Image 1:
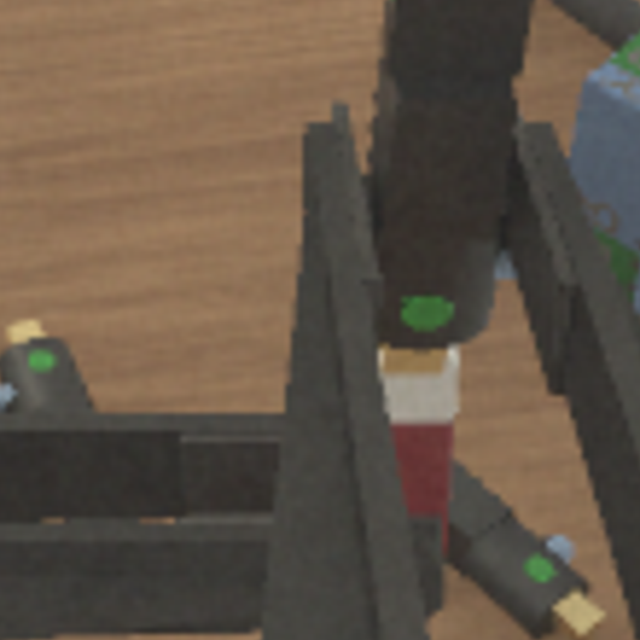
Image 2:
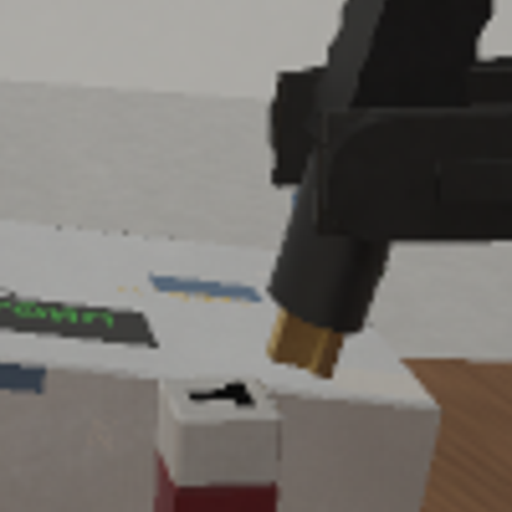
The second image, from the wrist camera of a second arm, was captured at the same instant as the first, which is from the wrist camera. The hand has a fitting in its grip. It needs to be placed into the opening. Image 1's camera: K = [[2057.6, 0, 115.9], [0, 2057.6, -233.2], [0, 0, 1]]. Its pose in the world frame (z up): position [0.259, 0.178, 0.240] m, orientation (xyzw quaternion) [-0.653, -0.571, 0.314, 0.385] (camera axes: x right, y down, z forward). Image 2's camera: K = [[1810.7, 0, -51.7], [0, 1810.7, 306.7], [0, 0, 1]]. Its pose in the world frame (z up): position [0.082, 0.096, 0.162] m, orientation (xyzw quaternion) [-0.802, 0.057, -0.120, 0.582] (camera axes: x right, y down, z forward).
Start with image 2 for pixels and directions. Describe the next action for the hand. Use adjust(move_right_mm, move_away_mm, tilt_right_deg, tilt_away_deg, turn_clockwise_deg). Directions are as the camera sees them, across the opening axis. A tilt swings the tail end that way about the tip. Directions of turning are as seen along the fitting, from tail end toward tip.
adjust(-5.9, -1.4, -14, -4, 0)
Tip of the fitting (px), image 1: (409, 349)
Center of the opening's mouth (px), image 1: (400, 327)
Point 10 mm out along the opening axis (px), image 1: (405, 225)
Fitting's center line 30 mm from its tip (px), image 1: (446, 83)
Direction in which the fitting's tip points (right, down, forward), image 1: [0.00, 0.79, 0.61]
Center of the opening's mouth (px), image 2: (219, 395)
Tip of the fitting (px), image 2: (295, 363)
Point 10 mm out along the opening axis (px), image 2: (225, 278)
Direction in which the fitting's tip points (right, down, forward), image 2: [-0.25, 0.92, 0.30]
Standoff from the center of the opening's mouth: 2.6 mm
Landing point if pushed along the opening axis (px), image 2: (293, 392)
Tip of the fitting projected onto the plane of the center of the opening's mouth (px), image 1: (408, 376)
